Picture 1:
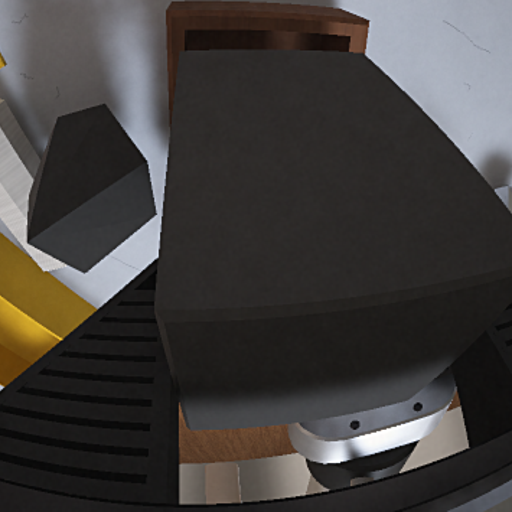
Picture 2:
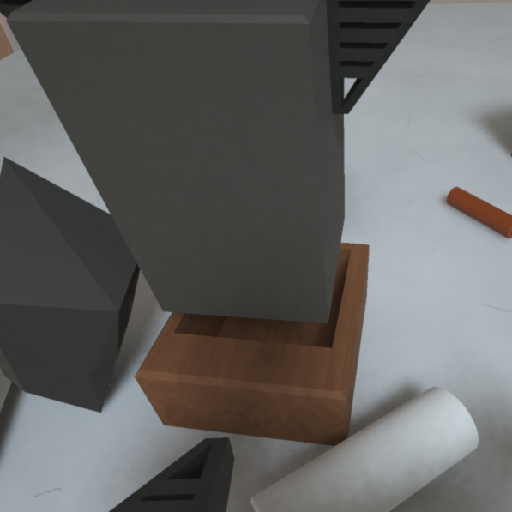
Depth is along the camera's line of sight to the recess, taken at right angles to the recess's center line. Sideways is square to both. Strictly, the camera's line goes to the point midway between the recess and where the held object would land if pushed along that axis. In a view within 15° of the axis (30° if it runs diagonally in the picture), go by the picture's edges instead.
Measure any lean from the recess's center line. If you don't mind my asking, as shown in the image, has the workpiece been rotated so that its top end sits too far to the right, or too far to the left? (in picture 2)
Its top end sits 2° too far to the left.

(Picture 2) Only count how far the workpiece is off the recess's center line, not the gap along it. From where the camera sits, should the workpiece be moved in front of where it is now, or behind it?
behind

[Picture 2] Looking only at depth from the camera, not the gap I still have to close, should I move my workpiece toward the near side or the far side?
Toward the far side.

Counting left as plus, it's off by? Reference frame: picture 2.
1.4 mm

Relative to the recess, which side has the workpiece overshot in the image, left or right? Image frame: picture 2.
Left

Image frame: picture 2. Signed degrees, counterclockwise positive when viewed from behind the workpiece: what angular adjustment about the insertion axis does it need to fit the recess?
-2

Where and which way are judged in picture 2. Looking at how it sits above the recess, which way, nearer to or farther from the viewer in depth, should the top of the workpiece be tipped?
Away from the viewer
